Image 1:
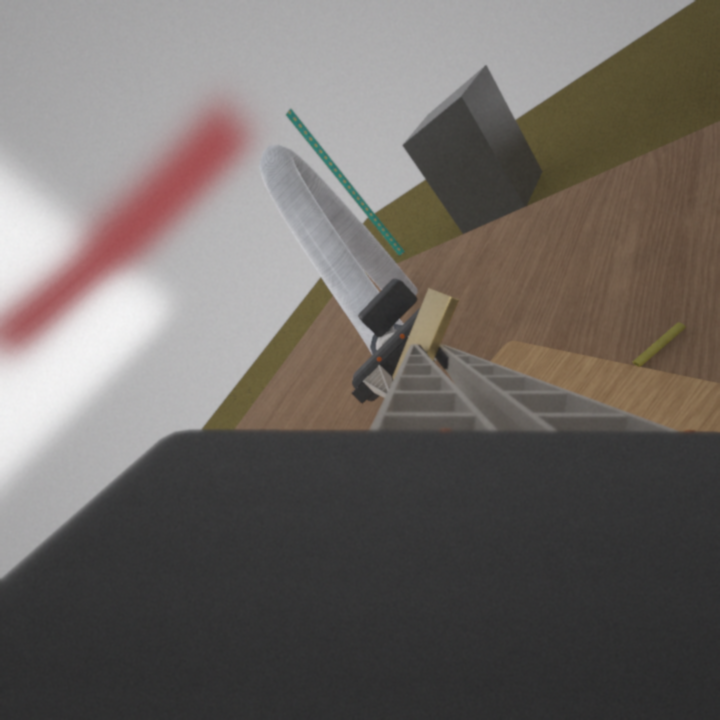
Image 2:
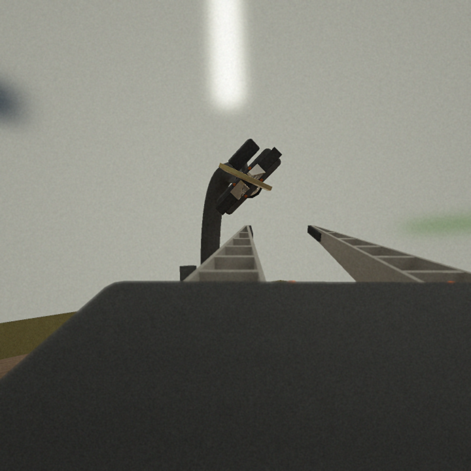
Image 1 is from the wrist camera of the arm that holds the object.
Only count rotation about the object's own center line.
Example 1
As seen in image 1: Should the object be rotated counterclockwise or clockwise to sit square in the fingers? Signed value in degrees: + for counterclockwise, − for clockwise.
20

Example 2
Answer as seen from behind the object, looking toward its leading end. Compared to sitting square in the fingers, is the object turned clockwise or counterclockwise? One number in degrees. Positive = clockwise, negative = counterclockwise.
20
